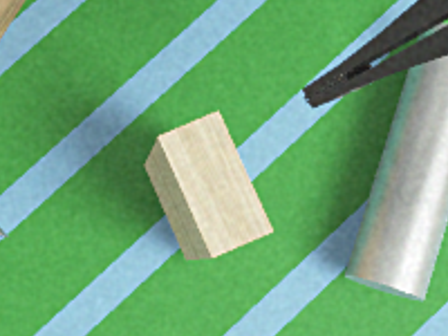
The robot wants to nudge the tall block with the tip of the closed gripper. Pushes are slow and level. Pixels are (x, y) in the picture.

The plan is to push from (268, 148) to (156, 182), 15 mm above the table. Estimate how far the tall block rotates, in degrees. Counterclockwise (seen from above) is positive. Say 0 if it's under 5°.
53
